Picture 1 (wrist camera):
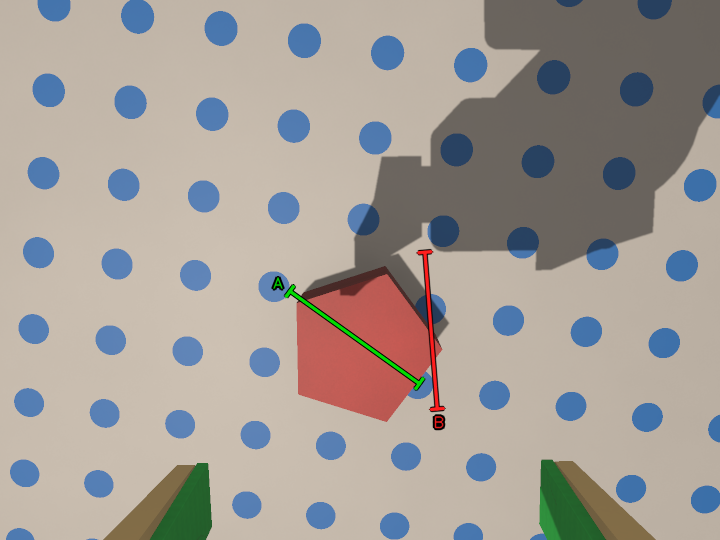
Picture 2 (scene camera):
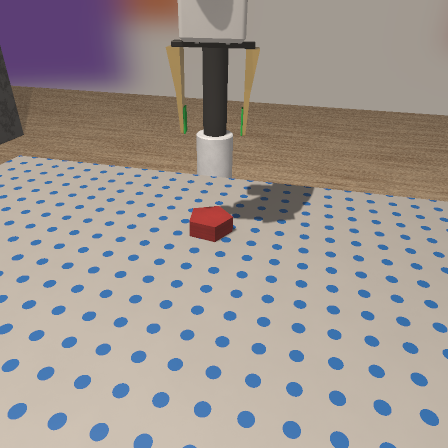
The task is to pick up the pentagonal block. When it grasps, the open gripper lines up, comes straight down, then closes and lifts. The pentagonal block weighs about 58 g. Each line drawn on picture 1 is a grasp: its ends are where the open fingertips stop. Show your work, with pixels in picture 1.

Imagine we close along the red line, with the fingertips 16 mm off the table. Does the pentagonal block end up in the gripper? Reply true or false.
Open fingertips: [424, 252] and [437, 408]
Way in: clear.
The fingers overlap it by 8 mm from their tips.
They only catch its edge, so the first finger pushes it aside.
Answer: false
